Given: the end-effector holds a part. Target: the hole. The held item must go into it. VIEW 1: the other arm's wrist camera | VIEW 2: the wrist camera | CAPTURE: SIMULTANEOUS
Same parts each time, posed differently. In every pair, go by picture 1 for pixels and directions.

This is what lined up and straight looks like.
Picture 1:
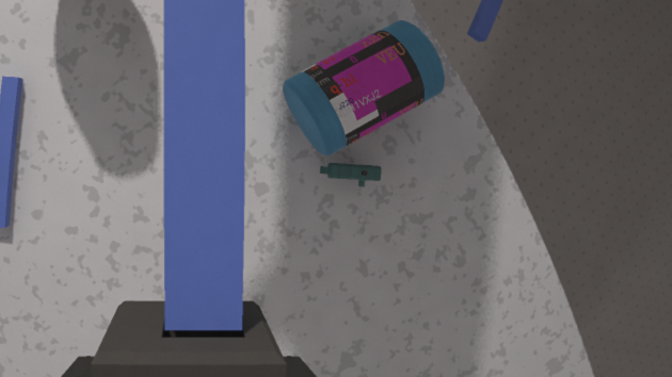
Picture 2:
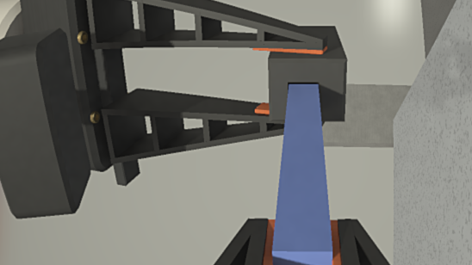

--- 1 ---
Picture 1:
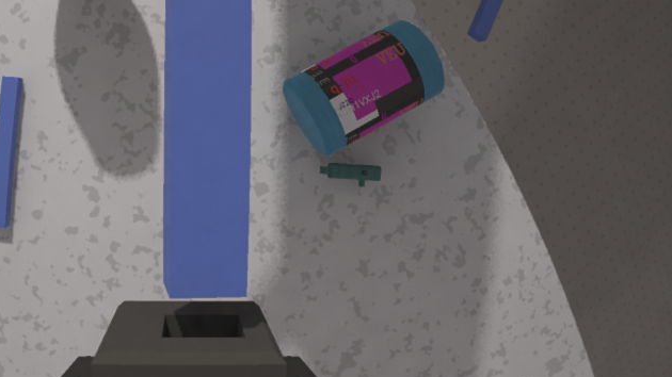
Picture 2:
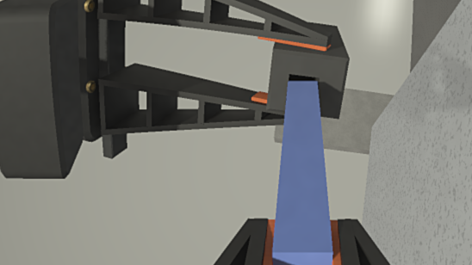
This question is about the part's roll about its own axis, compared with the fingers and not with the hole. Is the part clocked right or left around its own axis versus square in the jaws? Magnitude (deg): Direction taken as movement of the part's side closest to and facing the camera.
0°
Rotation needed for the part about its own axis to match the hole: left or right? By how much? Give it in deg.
7° left
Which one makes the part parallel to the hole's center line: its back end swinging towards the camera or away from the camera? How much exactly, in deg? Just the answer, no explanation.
0°
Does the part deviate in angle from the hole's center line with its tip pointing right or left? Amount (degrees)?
1° left
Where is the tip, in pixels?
(202, 289)
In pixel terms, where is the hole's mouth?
(202, 325)
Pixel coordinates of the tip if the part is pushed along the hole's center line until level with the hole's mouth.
(202, 325)
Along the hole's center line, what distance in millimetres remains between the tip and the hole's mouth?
5 mm

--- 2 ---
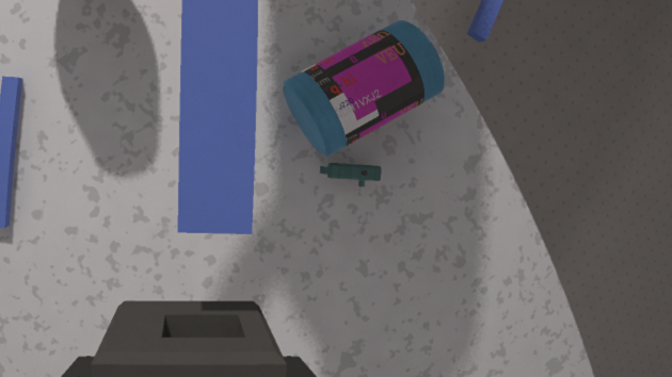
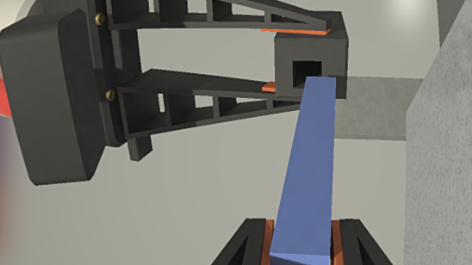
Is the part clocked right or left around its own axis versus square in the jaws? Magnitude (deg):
0°
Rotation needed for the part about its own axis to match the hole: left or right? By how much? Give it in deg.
0°
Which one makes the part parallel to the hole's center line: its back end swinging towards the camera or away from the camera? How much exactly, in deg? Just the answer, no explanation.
2° away
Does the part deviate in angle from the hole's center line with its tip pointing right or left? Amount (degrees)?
1° left
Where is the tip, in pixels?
(213, 227)
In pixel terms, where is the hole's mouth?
(202, 325)
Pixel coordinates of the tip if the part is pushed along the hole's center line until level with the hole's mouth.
(212, 315)
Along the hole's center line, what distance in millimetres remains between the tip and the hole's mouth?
12 mm

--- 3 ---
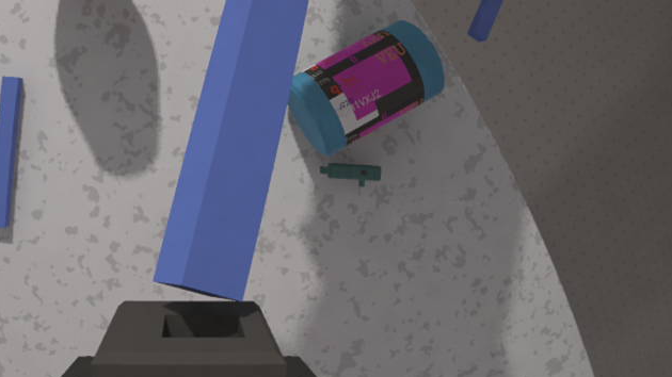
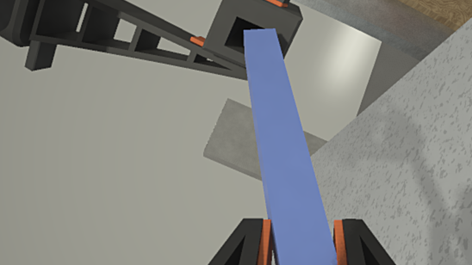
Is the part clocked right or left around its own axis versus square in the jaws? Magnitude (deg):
2° left
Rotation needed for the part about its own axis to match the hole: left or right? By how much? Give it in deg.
25° left
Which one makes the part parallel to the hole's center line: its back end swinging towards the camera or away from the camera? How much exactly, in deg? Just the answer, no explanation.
16° towards
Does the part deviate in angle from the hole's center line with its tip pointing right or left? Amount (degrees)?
13° left
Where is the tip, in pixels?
(196, 291)
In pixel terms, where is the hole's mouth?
(202, 325)
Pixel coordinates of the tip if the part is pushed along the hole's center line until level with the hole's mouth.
(196, 315)
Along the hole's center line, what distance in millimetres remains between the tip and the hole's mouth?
3 mm

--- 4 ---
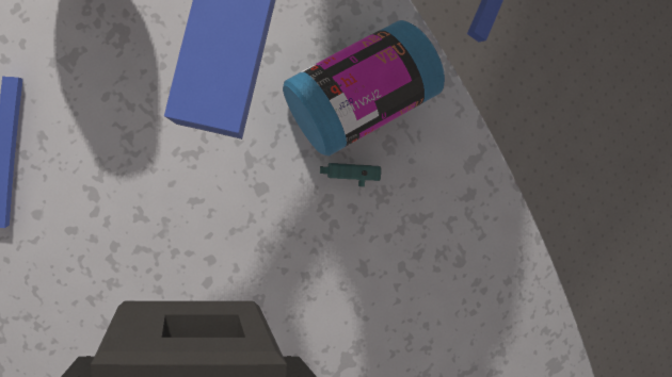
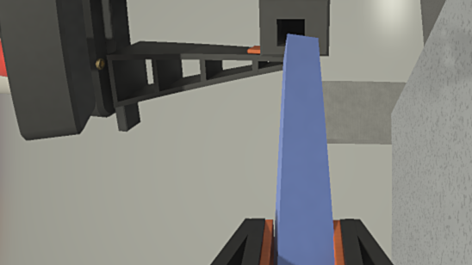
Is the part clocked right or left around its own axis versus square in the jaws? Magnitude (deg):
9° left
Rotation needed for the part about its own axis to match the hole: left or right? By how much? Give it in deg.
9° right
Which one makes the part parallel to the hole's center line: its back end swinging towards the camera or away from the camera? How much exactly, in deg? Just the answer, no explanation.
1° towards
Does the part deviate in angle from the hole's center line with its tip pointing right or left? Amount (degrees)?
13° left
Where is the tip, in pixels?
(205, 128)
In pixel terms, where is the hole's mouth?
(202, 325)
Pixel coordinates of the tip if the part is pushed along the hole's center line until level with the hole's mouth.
(204, 317)
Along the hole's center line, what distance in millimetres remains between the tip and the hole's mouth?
25 mm

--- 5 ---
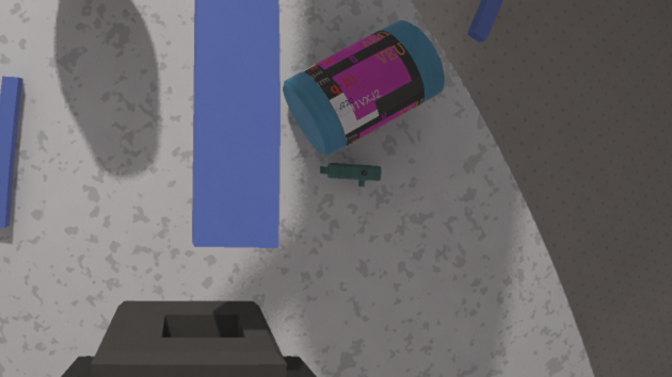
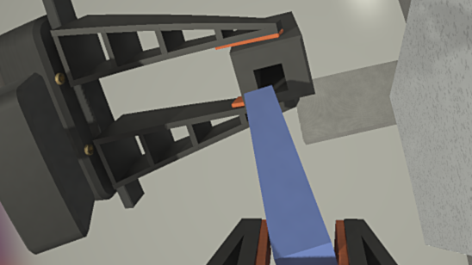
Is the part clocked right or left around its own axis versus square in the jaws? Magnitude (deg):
14° right
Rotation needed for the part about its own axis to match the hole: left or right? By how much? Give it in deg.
1° left
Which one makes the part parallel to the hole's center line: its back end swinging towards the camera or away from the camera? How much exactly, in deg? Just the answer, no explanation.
5° towards
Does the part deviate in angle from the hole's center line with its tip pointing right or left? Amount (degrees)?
0°
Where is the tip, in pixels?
(232, 244)
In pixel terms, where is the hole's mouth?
(202, 325)
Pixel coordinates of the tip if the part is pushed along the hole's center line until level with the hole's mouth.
(230, 334)
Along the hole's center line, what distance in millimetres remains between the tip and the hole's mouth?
11 mm
